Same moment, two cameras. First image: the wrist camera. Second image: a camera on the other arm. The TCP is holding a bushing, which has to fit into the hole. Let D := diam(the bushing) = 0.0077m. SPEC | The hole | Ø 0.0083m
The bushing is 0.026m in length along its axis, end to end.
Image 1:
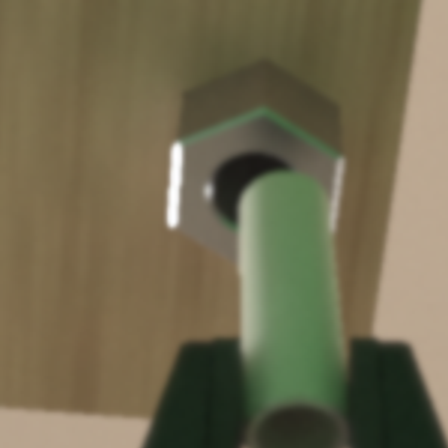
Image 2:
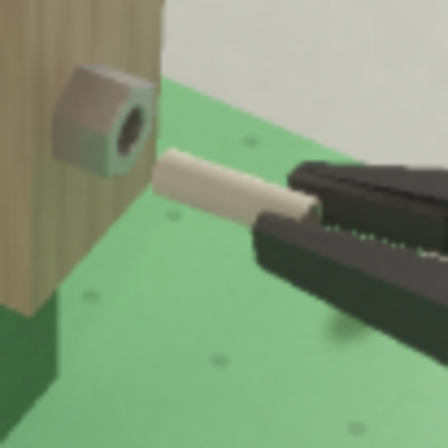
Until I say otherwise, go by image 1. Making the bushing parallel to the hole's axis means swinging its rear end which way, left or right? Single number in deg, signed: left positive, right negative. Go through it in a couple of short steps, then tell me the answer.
Tip at (285, 207)
20 mm back along its center line: (294, 373)
If it were straight, that would be at (284, 355)
The difference has a component of 10.4 px right
At about 13.58 px/mm, that's 10.4 / 13.58 = 0.8 mm
Its rear end leans asin(0.8 / 20) = 2° that way, so its tip points left
Final answer: 2

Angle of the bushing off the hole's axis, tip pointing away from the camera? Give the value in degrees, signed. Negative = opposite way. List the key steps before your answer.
If it were straight, the bushing would be seen about 32° from end-on
It's seen about 37° from end-on
Its rear end leans 37 - 32 = 5° away from the camera, so its tip points towards the camera
Final answer: -5

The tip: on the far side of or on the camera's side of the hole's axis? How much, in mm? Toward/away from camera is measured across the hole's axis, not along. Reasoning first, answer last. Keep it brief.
Image 1: tip at (285, 207), hole at (255, 193)
Image 2: tip at (164, 172), hole at (131, 131)
Let g be the gap along the axis, d the offset away from image 1's camera, and s the offset to the right in image 1
s ≈ 2.7 mm
In image 1 it looks 1.1 mm out along the axis: 0.53 g + 0.85 d - 0.02 s = 1.1
In image 2 it looks 7.1 mm out along the axis: 0.93 g - 0.27 d - 0.26 s = 7.1
Solving: g = 7.4 mm, d = -3.3 mm
Final answer: 3.3 mm to the camera's side

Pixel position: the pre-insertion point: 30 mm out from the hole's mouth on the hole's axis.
(246, 412)

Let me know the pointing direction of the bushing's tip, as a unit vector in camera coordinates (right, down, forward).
[-0.04, -0.49, 0.87]

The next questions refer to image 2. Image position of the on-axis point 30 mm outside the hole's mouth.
(300, 196)

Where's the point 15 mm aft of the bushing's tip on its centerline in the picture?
(246, 201)

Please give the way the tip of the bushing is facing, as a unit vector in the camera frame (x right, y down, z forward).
[-0.83, -0.31, 0.46]

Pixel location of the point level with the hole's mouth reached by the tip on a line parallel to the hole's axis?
(123, 156)

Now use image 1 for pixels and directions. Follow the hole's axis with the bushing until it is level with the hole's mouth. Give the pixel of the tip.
(285, 163)

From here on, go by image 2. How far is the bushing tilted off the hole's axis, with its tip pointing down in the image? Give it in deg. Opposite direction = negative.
2

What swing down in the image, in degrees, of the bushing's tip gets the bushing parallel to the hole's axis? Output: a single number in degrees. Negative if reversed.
-2
